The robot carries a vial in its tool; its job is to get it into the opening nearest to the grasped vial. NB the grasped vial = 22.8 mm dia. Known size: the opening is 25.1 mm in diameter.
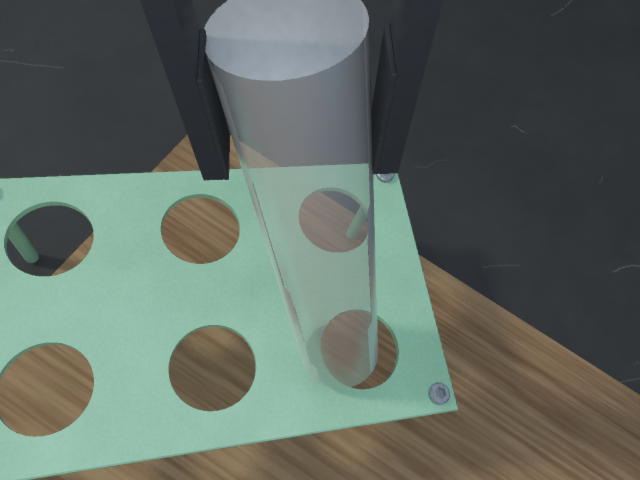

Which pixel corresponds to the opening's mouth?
[360, 348]

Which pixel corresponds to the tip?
[340, 353]

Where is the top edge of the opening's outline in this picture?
[358, 309]

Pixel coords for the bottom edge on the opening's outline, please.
[361, 389]

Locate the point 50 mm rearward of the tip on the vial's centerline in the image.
[325, 263]

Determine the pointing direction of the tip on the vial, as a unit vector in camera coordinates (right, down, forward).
[0.10, 0.57, 0.81]

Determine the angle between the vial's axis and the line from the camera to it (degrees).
24°

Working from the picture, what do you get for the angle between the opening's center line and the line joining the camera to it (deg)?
20°

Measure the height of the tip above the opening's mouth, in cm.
0.35 cm

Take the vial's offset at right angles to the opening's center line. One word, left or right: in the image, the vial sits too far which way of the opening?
left

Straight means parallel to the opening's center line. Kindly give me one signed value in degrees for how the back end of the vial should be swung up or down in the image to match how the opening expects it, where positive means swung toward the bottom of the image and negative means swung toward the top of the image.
+10°

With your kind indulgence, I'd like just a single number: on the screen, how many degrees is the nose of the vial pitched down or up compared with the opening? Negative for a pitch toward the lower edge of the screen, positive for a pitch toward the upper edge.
-10°

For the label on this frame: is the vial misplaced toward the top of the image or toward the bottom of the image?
Bottom

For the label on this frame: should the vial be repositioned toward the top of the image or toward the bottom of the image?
Top

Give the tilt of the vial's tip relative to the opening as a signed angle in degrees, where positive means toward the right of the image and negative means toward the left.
+16°
